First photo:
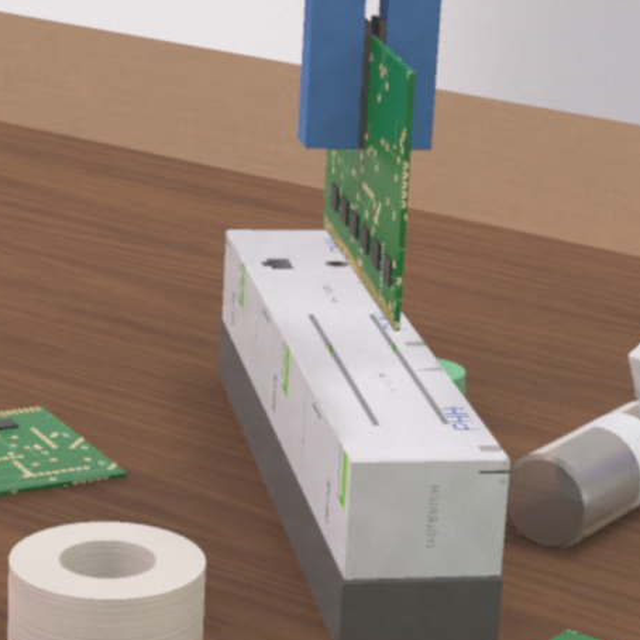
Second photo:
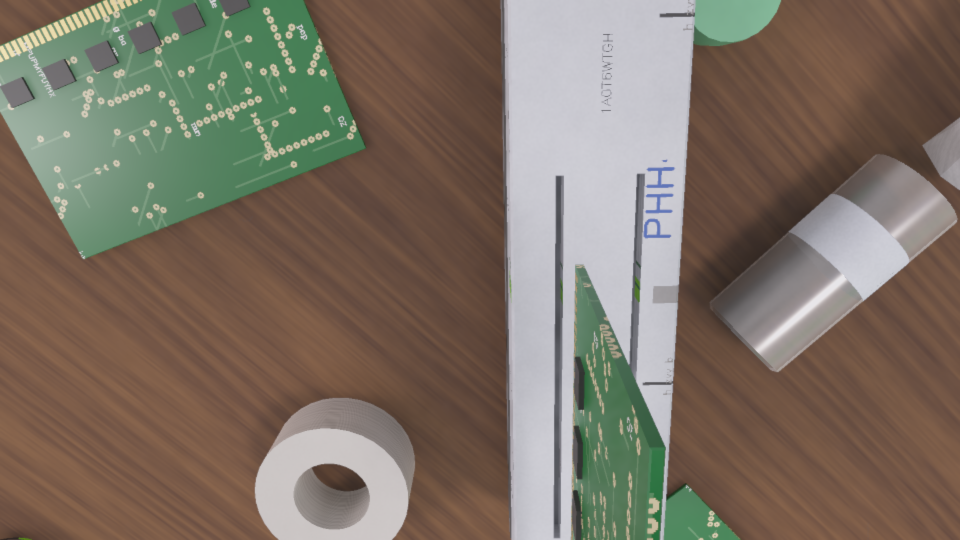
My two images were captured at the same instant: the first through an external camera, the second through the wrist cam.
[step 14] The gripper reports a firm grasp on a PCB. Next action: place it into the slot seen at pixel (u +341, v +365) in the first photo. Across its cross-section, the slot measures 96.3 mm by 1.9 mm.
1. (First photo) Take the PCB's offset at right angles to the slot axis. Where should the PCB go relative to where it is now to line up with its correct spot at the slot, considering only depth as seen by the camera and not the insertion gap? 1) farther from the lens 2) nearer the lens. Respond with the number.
1
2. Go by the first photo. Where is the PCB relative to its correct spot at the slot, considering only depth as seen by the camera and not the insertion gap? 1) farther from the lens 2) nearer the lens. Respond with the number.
2
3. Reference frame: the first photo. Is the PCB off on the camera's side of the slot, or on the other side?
the camera's side
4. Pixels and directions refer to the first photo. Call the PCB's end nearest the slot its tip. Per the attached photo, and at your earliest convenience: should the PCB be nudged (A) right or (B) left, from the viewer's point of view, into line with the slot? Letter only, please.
B
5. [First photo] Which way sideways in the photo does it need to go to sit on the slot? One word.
left
